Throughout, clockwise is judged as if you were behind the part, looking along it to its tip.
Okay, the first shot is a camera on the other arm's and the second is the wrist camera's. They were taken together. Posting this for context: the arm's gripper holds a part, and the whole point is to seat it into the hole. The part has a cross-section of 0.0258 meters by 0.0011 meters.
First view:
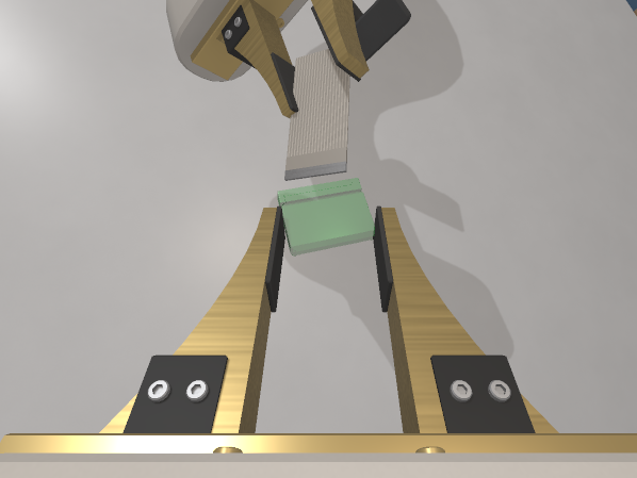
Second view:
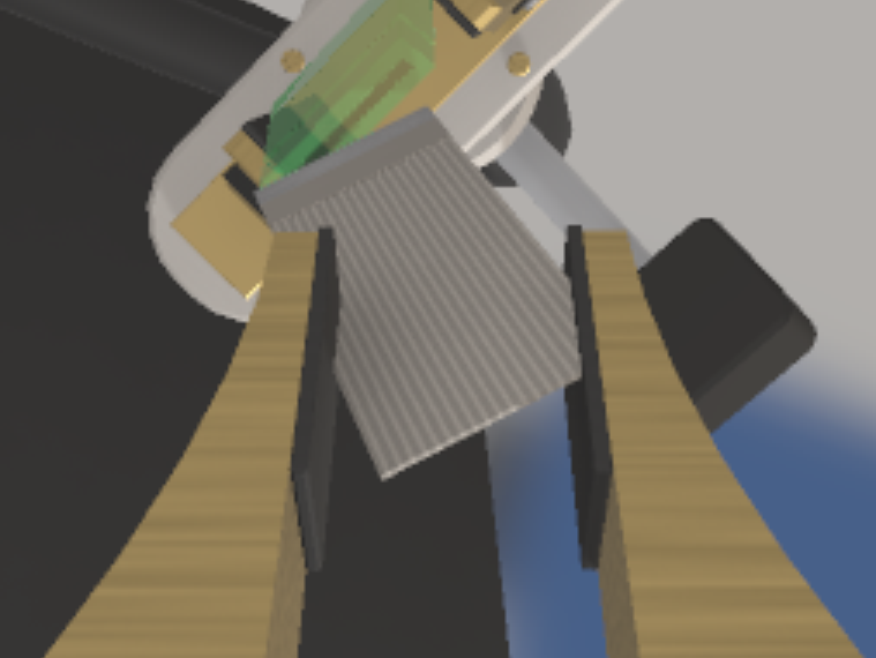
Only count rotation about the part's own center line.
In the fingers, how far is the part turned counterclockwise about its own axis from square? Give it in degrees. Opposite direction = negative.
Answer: 20
